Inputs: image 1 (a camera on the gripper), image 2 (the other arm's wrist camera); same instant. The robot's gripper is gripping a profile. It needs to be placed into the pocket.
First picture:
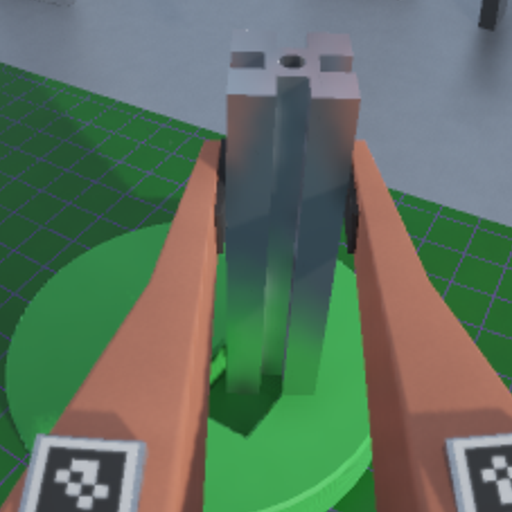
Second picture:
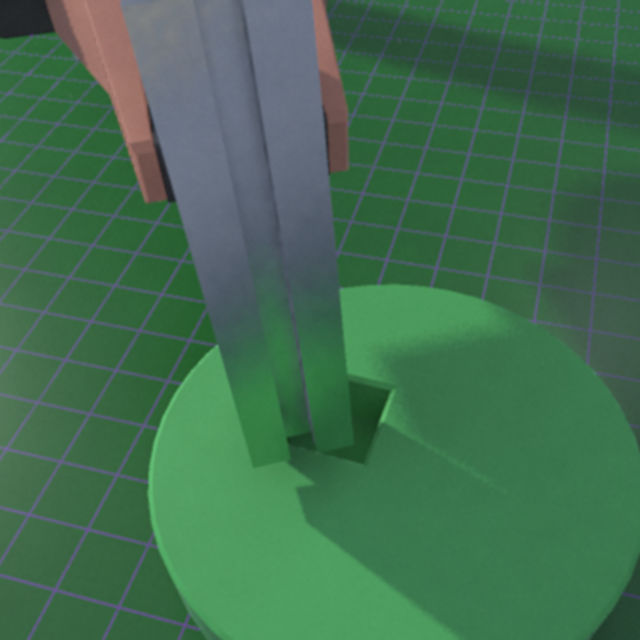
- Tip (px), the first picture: (271, 359)
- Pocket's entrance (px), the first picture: (234, 386)
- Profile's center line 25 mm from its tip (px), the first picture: (274, 317)
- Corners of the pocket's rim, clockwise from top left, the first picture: (224, 341), (292, 376), (245, 435), (175, 395)
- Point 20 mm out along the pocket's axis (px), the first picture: (232, 352)
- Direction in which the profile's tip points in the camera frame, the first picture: [-0.04, 0.79, 0.61]
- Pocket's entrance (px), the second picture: (332, 411)
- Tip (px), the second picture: (294, 418)
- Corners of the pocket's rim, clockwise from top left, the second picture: (304, 366), (391, 387), (363, 461), (270, 436)
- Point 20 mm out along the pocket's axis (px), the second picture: (330, 370)
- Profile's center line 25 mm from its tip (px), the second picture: (282, 360)
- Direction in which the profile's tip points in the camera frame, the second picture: [0.08, 0.63, 0.77]
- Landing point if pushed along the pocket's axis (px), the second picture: (296, 434)
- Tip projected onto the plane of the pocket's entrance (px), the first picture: (270, 373)
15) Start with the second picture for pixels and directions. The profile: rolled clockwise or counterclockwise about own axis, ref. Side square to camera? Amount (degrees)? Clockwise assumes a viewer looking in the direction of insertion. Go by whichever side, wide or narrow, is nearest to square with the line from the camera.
3 degrees counterclockwise
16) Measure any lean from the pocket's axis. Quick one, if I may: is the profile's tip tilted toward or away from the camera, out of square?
Toward
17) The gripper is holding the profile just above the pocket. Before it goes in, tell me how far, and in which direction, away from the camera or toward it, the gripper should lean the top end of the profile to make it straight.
3 degrees, toward the camera
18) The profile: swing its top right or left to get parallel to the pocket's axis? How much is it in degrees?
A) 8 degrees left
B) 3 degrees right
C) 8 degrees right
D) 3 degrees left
B
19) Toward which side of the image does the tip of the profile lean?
Right
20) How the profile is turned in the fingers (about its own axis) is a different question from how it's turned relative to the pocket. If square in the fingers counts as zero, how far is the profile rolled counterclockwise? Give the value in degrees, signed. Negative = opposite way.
0
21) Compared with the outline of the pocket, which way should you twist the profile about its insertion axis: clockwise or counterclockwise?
Twist it clockwise.
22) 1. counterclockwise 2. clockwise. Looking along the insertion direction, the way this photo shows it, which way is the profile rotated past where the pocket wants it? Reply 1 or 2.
1
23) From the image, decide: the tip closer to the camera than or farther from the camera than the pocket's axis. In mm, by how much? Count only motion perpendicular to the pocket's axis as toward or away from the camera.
7.8 mm closer
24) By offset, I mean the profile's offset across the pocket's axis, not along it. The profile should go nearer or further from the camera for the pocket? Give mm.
Further, 7.8 mm.
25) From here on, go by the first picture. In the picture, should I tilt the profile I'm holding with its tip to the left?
No
